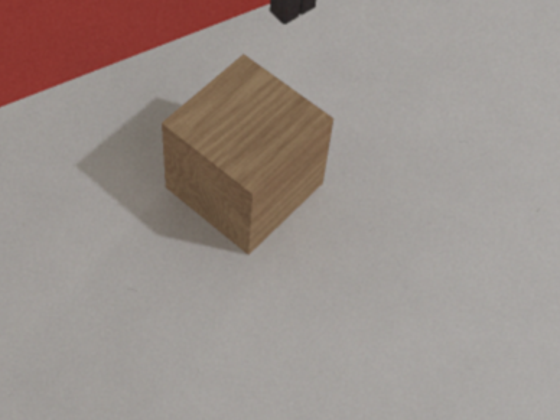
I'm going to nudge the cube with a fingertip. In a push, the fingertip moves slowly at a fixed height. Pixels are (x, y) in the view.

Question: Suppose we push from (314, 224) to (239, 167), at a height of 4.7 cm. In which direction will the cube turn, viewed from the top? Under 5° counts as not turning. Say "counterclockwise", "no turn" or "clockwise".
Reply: clockwise
